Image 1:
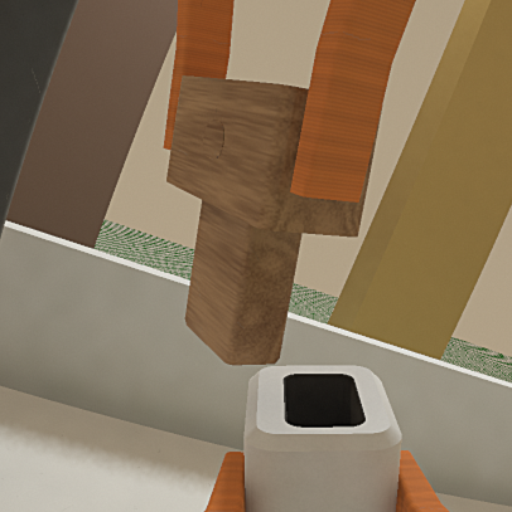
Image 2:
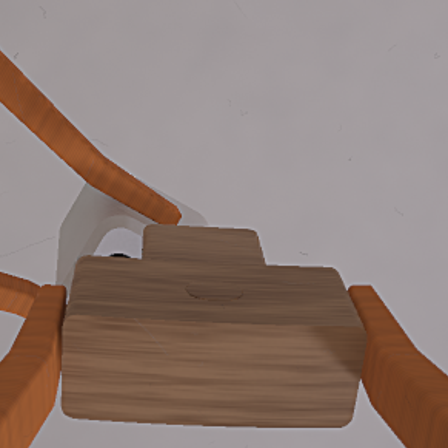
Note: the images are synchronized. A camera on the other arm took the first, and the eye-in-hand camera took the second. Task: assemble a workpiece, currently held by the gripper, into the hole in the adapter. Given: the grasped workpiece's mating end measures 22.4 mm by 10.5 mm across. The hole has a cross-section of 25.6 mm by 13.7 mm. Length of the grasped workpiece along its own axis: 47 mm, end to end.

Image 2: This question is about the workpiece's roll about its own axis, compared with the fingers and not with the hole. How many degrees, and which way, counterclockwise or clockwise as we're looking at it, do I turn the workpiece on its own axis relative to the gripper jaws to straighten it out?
3.0 degrees counterclockwise

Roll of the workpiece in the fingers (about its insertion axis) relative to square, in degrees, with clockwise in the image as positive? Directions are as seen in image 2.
3.0°

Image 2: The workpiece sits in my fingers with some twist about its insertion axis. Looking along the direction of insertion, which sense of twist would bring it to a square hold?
Counterclockwise

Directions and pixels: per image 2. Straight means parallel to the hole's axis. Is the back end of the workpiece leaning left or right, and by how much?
Left, 7.6°

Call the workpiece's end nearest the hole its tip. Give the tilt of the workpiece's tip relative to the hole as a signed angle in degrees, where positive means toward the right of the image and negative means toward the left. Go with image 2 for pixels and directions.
+7.6°

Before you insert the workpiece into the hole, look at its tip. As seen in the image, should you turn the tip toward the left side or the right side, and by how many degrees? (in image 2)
The left side, 7.6 degrees

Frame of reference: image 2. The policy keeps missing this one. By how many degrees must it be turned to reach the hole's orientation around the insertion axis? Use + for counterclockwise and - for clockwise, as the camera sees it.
-27.4°

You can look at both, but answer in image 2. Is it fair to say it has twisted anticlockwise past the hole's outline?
Yes

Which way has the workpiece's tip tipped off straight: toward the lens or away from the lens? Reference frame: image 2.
Toward the lens, by 5.8°.

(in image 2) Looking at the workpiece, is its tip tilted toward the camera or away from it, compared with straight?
toward

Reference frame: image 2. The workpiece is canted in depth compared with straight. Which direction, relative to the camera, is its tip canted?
Toward the camera

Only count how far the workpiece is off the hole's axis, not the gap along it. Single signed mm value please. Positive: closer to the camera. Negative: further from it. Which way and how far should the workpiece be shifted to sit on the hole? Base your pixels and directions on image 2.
-11.1

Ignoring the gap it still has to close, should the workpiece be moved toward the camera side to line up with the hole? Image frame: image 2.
No

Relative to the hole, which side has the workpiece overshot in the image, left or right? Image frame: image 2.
Right

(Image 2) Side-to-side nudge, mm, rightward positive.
-13.5 mm

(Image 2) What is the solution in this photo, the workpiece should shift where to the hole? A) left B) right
A
